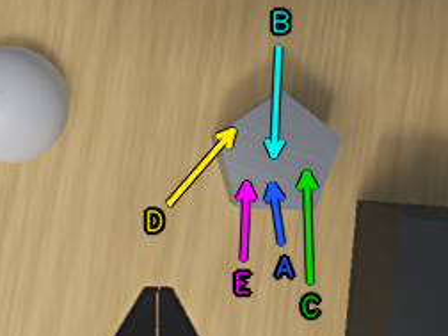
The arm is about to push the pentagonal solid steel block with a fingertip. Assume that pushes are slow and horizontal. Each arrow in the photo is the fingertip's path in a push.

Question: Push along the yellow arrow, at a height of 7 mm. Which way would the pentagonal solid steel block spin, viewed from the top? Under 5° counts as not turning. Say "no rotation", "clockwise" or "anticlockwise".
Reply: clockwise
